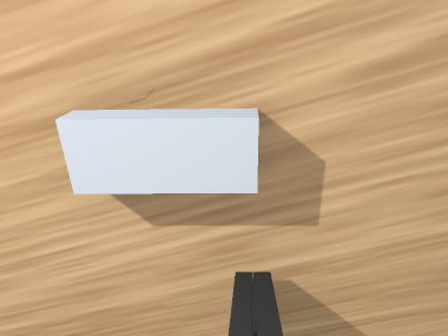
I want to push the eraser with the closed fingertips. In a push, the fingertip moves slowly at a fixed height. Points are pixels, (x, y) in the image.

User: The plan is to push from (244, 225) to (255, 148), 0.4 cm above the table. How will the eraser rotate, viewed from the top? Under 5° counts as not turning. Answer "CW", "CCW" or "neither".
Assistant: CCW
